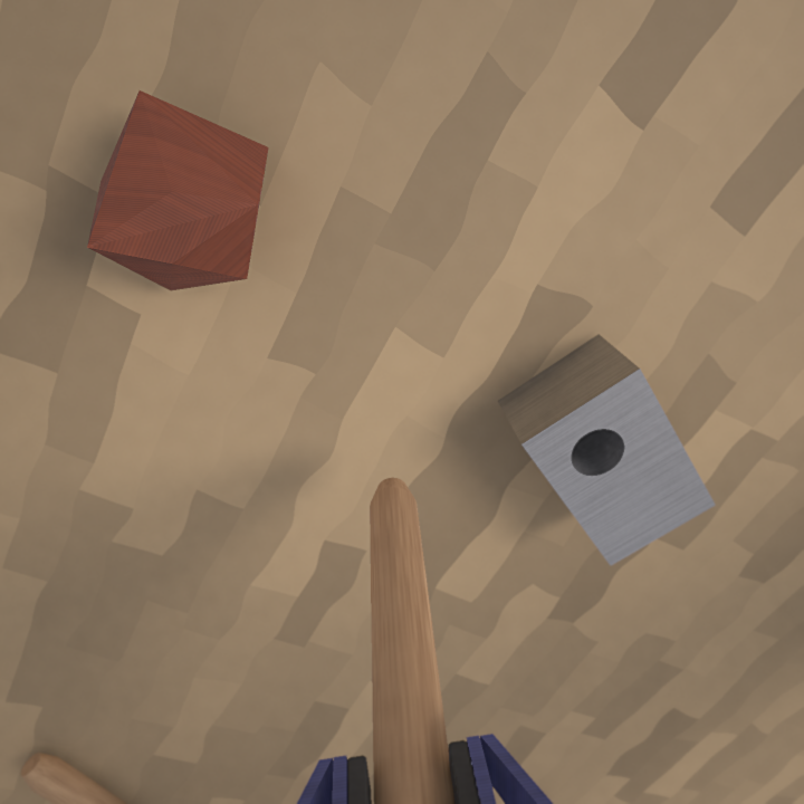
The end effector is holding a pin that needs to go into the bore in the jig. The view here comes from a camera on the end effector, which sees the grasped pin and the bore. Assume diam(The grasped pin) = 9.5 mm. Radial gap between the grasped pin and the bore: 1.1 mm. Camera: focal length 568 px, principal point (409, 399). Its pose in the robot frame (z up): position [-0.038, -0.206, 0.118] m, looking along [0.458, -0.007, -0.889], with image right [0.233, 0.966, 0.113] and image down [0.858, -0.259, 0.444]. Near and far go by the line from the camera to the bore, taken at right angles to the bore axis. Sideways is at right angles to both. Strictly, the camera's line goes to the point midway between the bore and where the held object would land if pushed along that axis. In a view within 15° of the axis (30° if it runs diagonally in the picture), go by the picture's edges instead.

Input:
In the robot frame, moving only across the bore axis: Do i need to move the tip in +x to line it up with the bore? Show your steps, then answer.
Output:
Move right ≈ 42.6 mm, along [-0.17, 0.98, 0.00]
Move away from the camera ≈ 12.4 mm, along [0.98, 0.17, 0.00]
x: 42.6 × -0.17 + 12.4 × 0.98 = 4.9 mm
=> Yes
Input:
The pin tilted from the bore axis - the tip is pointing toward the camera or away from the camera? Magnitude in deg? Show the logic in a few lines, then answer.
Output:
If it were straight, the pin would be seen about 36° from end-on
It's seen about 38° from end-on
Its tail end leans 38 - 36 = 2° away from the camera, so its tip points toward the camera
=> Toward, 2 degrees
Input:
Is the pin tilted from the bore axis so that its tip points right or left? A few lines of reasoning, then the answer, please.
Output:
Tip at (392, 489)
50 mm back along its center line: (408, 723)
If it were straight, that would be at (424, 714)
The difference has a component of 19.4 px left
At about 7.46 px/mm, that's 19.4 / 7.46 = 2.6 mm
Its tail end leans asin(2.6 / 50) = 3° that way, so its tip points right
=> Right
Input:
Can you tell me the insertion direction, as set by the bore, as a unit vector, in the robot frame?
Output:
[0.00, 0.00, -1.00]
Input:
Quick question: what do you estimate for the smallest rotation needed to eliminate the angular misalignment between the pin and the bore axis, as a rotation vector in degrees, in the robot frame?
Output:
[-3, -1, 0]
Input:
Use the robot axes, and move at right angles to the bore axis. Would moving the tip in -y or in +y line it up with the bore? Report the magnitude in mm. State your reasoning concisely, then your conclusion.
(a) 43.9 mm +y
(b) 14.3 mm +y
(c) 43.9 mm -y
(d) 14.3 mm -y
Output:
Move right ≈ 42.6 mm, along [-0.17, 0.98, 0.00]
Move away from the camera ≈ 12.4 mm, along [0.98, 0.17, 0.00]
y: 42.6 × 0.98 + 12.4 × 0.17 = 43.9 mm
=> a
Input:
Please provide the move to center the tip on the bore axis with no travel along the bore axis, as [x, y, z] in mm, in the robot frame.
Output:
[4.7, 44.1, 0.0]
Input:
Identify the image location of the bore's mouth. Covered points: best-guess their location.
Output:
(597, 452)
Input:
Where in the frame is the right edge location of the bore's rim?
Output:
(623, 442)
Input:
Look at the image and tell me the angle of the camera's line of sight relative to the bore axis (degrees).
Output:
40 degrees
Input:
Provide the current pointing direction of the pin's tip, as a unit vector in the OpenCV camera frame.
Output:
[-0.07, -0.48, 0.88]
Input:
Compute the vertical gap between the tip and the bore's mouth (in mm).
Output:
0.3 mm
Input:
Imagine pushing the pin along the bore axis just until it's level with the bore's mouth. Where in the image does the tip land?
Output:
(391, 488)
